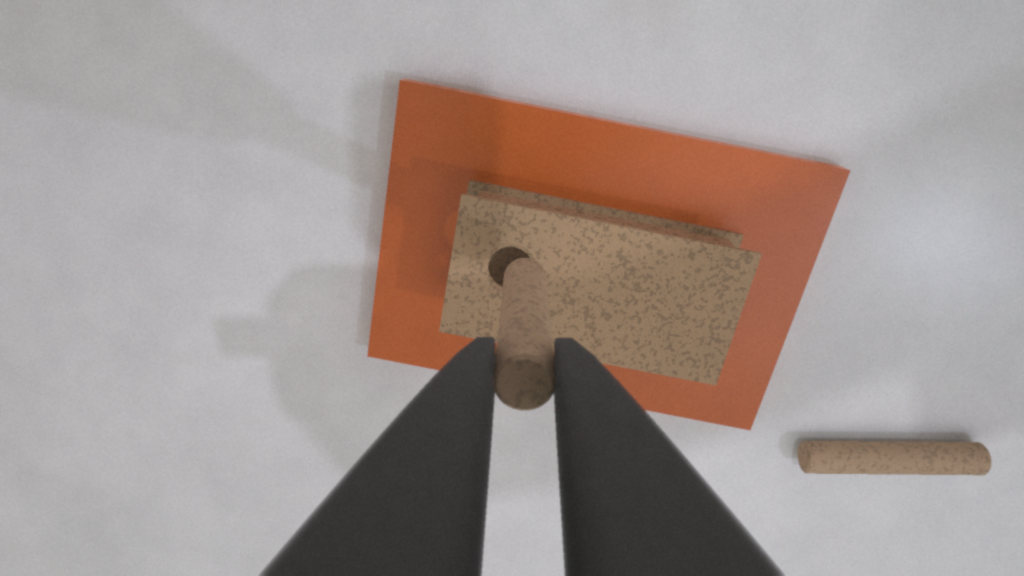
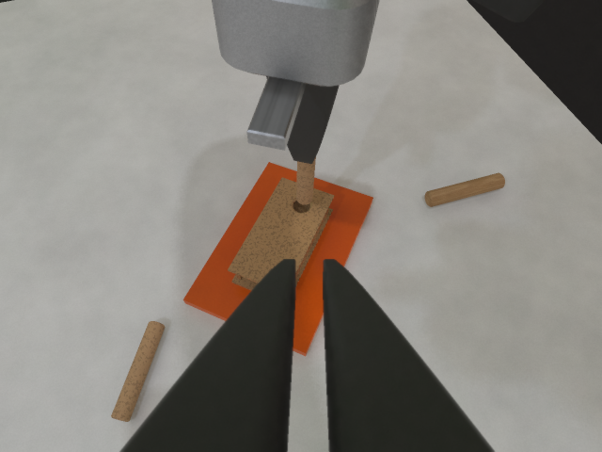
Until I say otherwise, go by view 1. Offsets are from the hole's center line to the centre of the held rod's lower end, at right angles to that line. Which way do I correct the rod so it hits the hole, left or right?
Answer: left
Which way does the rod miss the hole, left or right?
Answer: right
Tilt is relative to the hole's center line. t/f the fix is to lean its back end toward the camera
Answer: false
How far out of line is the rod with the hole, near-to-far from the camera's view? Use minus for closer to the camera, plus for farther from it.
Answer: -3.3 mm
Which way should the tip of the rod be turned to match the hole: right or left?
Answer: Right
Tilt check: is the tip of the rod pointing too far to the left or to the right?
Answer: left
